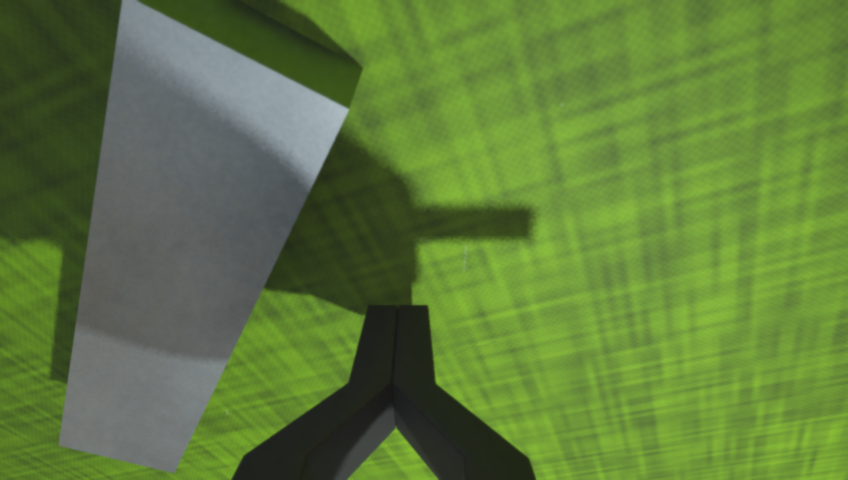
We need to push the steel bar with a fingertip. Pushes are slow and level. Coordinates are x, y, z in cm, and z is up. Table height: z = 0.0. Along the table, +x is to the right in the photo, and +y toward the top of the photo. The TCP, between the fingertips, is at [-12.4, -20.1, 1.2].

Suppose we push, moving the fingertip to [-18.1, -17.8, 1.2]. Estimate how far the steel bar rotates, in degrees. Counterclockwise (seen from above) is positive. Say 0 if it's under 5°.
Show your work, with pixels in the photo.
The push goes from [399, 330] to [180, 269].
In the photo, it goes mostly left.
The center of mass is at [176, 298].
The push's line passes above the center of mass.
Pushing left, above the center of mass, turns it counterclockwise.
Answer: 22

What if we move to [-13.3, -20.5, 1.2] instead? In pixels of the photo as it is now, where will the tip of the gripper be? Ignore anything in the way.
[369, 339]

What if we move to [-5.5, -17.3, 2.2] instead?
[683, 288]

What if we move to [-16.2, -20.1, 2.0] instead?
[262, 351]

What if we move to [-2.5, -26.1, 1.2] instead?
[673, 442]

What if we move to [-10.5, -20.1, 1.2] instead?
[465, 331]
